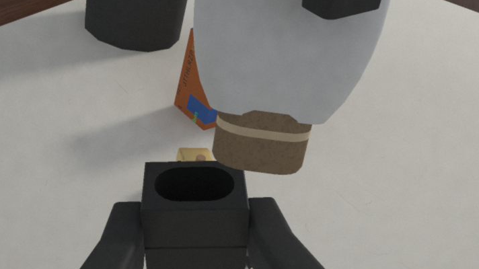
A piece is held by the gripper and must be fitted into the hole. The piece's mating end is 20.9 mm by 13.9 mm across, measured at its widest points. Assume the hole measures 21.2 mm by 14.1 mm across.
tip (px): [256, 161]
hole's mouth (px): [194, 183]
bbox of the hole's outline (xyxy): [154, 166, 234, 201]
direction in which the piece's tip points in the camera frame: [-0.12, 0.90, 0.41]
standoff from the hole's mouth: 14.3 mm
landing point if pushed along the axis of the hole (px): [252, 206]
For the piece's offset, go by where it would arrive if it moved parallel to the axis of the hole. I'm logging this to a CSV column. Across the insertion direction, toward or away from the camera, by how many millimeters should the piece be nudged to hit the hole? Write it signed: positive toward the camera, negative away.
-8.4
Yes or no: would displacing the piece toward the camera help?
No
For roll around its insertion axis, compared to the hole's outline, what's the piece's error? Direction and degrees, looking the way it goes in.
Clockwise 2°
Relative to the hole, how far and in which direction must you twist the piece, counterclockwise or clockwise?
Twist it 2° counterclockwise.
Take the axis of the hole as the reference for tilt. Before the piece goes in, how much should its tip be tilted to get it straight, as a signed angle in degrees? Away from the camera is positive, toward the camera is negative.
+16°
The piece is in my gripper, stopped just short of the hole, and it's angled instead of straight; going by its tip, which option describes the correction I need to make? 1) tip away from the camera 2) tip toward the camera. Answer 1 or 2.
1
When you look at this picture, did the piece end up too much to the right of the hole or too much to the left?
right
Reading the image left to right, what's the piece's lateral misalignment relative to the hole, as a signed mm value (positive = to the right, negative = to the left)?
+15.0 mm
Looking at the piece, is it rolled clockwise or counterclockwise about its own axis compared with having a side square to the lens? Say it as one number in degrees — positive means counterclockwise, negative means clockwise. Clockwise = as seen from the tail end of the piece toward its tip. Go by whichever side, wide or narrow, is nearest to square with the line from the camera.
+10
